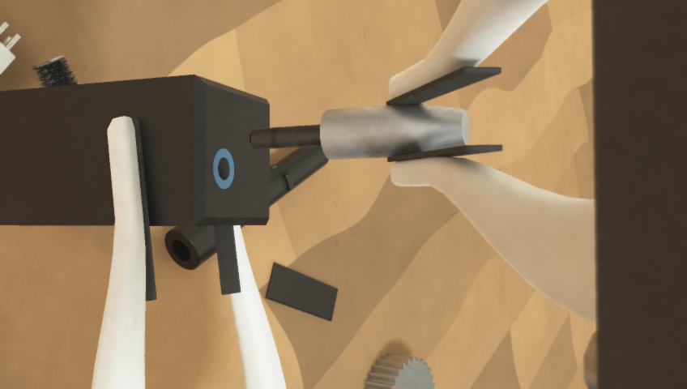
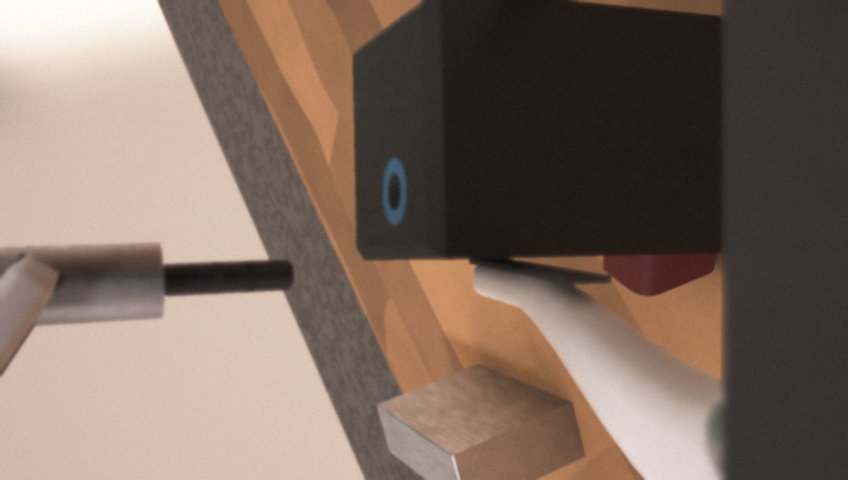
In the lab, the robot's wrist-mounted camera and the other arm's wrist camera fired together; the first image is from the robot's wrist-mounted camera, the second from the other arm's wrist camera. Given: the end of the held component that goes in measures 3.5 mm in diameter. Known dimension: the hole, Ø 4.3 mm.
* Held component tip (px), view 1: (253, 139)
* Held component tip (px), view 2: (291, 274)
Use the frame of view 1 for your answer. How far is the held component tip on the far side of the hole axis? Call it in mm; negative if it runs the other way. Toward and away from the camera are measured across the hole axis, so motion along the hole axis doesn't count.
-9
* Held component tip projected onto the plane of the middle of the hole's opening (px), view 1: (197, 141)
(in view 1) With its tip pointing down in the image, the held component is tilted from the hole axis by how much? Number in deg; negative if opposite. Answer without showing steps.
0
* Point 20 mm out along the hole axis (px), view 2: (212, 190)
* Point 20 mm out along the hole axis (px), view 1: (323, 165)
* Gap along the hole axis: 11 mm
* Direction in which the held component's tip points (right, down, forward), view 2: [0.93, -0.03, 0.37]
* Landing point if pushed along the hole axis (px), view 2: (384, 271)
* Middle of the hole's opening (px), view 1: (223, 168)
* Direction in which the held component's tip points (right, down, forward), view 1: [-0.93, 0.02, 0.37]
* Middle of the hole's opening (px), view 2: (394, 191)
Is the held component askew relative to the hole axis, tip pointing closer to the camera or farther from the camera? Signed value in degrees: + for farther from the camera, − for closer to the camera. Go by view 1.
+1
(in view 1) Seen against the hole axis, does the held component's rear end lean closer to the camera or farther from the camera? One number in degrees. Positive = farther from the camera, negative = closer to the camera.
-1
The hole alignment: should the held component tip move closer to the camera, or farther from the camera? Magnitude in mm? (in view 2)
Closer, 4 mm
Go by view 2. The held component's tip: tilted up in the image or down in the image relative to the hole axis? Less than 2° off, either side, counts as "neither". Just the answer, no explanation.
neither
